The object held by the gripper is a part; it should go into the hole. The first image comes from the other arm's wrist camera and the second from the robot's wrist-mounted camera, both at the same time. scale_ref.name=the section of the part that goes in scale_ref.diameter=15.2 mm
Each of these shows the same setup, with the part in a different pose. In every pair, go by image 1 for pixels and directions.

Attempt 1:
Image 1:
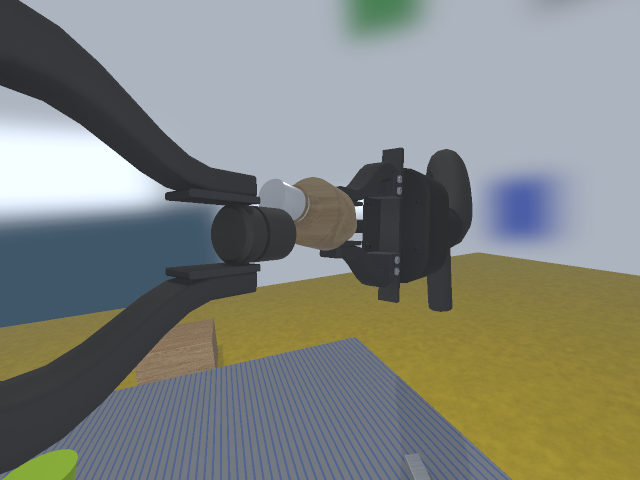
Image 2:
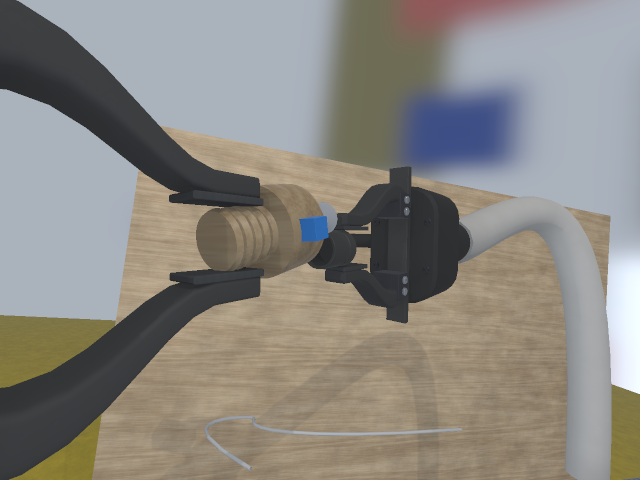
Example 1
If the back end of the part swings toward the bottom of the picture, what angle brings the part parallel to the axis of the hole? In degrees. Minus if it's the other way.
-9

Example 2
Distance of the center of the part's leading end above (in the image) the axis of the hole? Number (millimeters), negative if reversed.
14.8

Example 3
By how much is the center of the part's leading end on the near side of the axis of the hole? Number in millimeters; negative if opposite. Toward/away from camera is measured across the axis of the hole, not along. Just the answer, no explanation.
-6.8

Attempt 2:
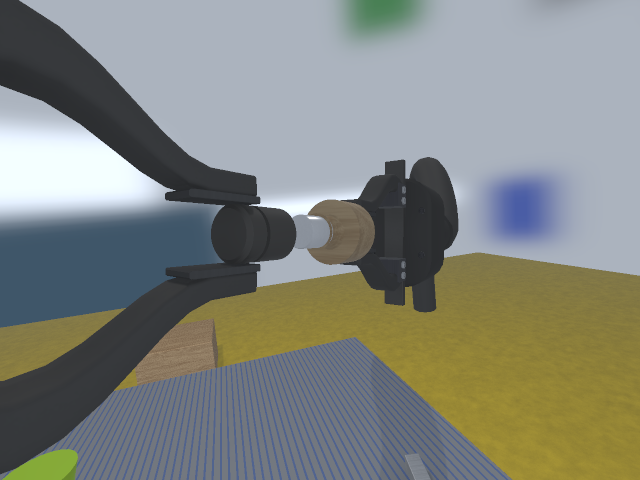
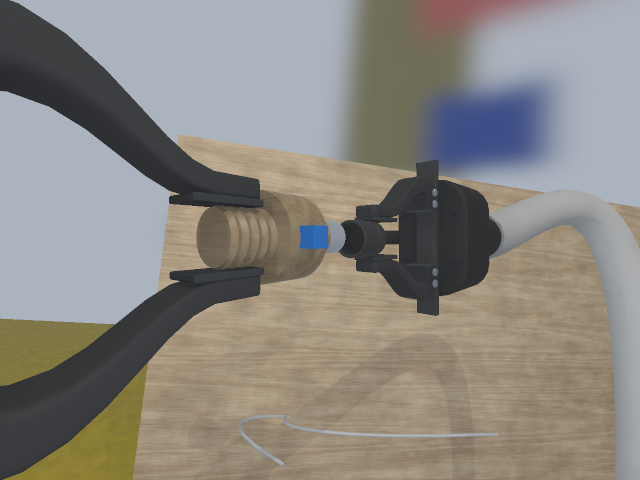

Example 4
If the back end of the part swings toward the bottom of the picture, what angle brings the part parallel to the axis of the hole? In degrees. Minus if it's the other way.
0

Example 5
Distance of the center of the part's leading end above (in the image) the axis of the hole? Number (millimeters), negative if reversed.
1.0

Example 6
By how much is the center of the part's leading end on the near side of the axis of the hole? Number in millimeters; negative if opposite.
-1.8

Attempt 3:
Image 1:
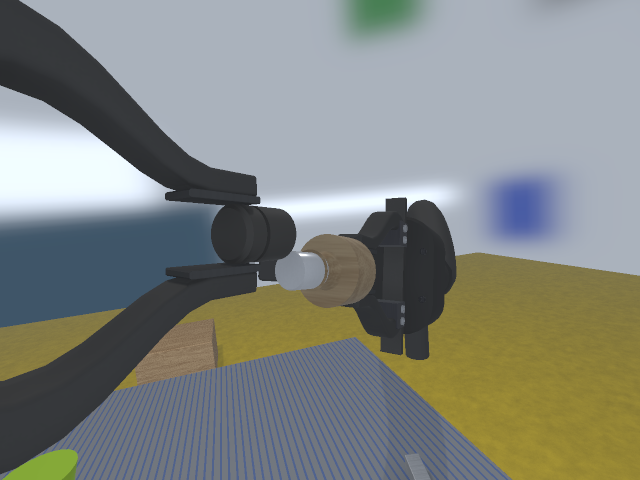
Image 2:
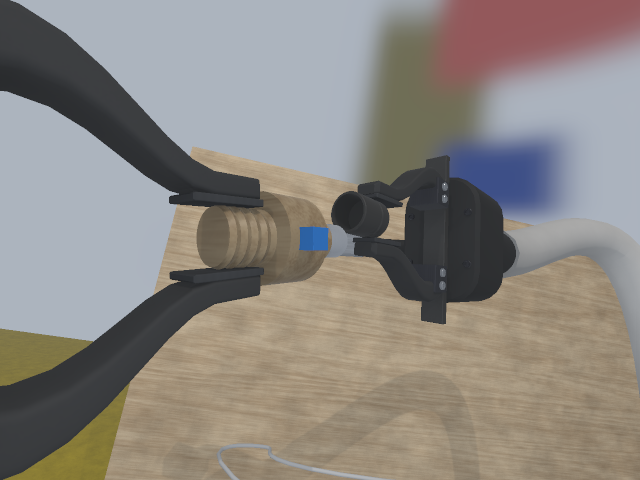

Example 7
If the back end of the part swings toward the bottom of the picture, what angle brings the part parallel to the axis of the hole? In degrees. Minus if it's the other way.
-6

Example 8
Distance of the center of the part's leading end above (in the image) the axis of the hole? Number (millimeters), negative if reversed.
-14.4

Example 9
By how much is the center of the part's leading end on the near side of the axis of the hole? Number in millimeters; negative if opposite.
3.9

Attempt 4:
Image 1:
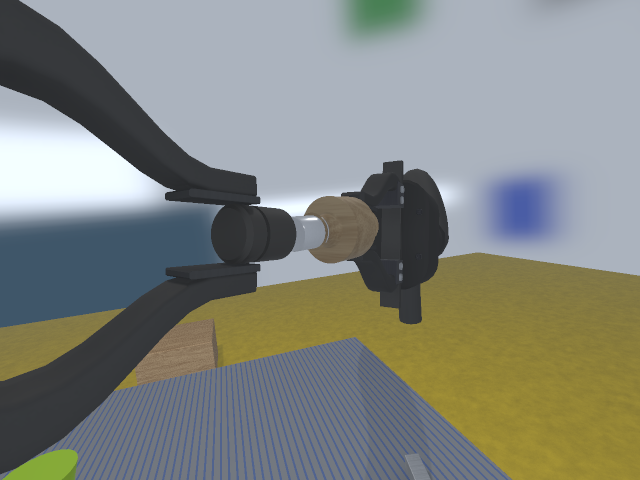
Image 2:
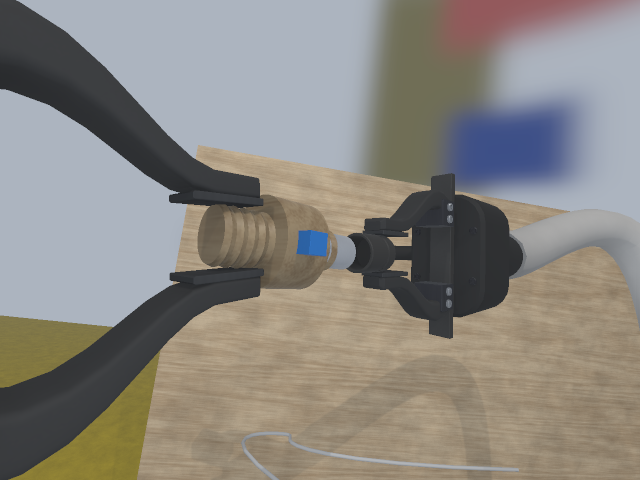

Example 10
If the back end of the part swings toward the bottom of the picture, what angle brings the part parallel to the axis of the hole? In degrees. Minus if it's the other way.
5

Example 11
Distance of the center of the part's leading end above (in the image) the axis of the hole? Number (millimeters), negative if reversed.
-0.1

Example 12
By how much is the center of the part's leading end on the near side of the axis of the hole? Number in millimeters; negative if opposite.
-2.1

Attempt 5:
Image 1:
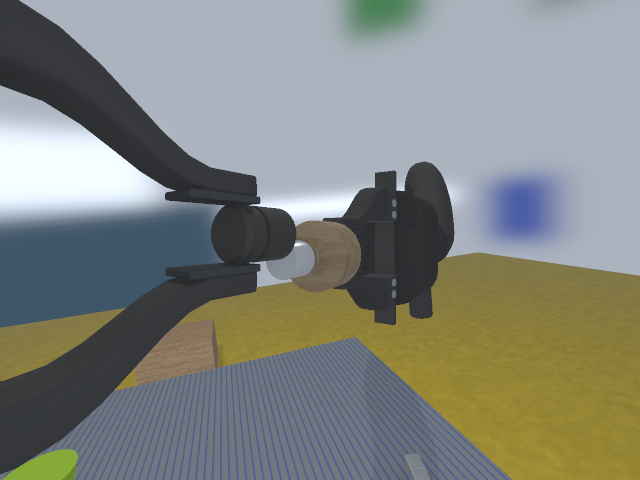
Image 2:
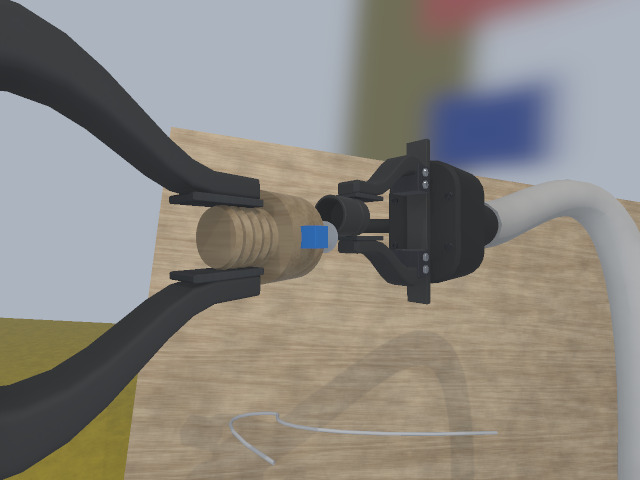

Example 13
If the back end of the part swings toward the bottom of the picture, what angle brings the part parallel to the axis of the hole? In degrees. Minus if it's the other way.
0

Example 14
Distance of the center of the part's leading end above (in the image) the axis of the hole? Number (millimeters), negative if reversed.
-10.4

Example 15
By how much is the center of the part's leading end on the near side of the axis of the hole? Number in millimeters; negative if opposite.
0.9
